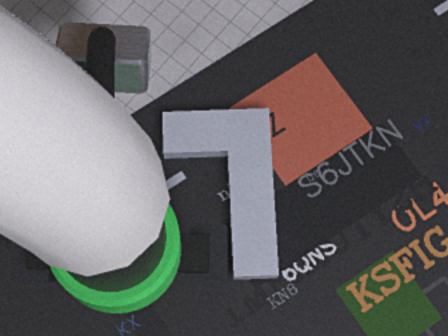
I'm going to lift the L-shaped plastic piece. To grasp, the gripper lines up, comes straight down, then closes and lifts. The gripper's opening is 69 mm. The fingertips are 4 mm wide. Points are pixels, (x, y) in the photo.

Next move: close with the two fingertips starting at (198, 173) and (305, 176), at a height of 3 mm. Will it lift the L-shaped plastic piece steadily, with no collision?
Yes
